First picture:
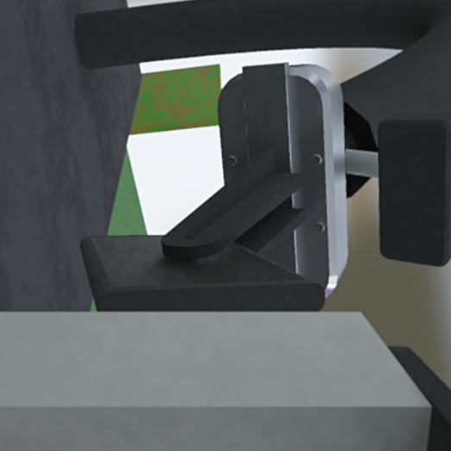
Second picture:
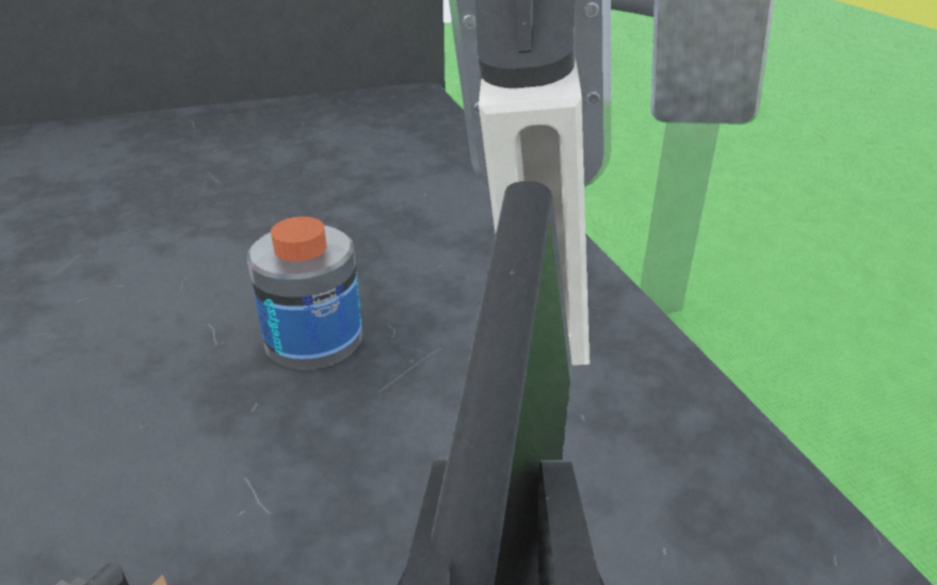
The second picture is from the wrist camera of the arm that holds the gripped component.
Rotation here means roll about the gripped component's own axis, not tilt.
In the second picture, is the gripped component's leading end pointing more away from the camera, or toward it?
away

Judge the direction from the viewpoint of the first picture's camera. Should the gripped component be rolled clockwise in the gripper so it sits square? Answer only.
no

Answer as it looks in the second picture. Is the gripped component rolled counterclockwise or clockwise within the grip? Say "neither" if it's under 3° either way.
counterclockwise

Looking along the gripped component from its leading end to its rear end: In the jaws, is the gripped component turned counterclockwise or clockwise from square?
clockwise
